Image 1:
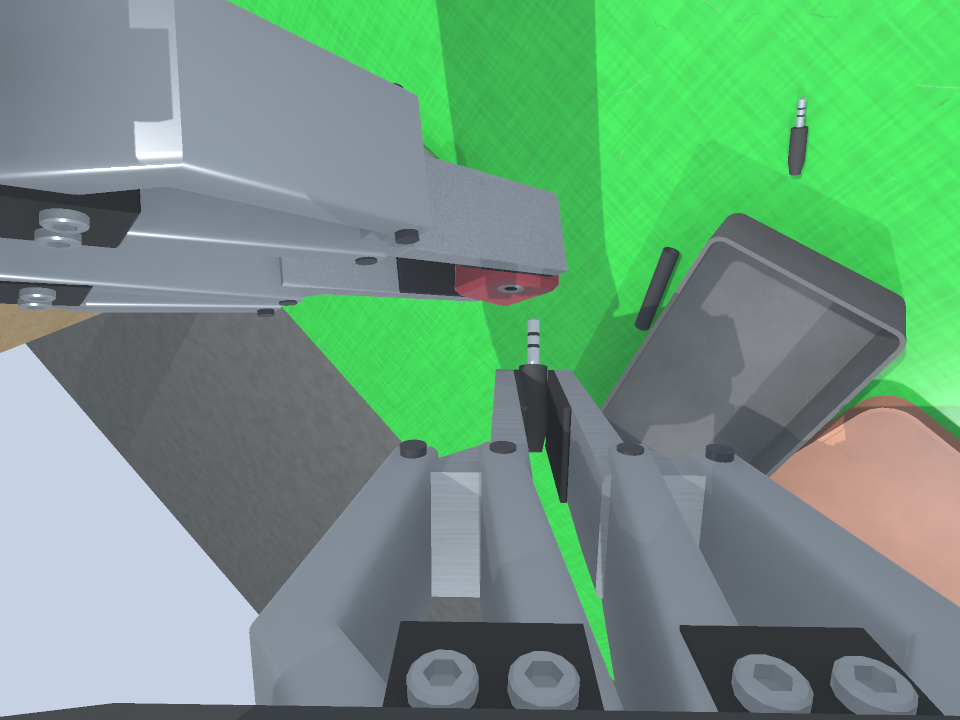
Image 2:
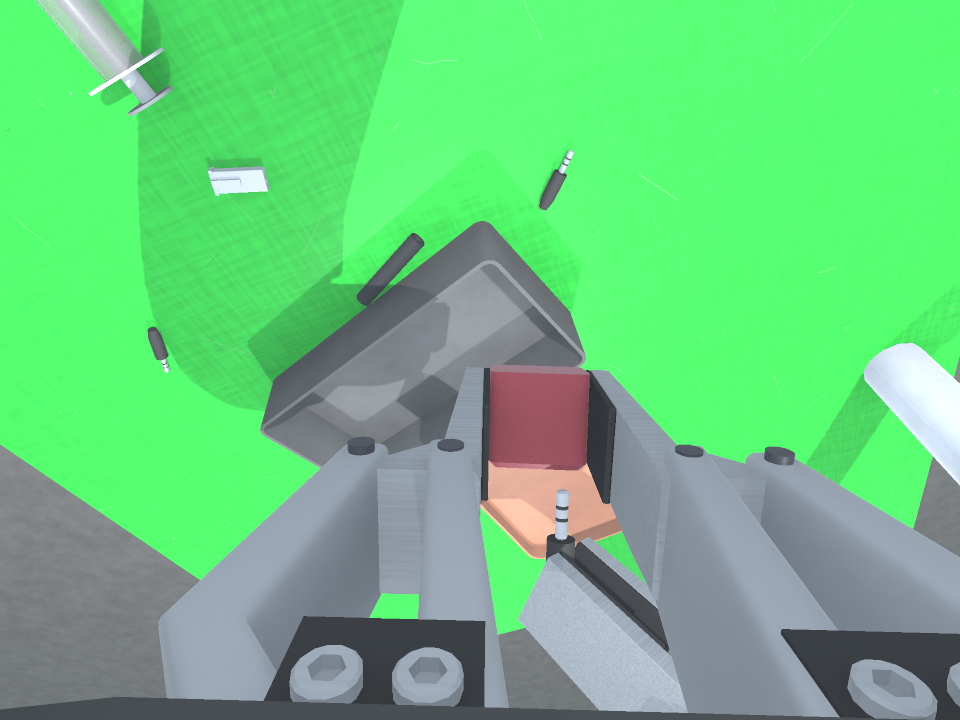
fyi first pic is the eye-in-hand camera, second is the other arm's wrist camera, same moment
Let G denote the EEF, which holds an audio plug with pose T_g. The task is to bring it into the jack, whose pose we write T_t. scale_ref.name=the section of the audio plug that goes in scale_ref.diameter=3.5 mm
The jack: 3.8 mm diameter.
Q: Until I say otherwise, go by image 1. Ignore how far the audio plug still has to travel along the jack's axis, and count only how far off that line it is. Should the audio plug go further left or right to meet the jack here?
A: left

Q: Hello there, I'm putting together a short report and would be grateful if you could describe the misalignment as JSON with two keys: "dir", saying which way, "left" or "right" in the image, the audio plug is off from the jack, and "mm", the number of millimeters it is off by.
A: {"dir": "right", "mm": 6.7}
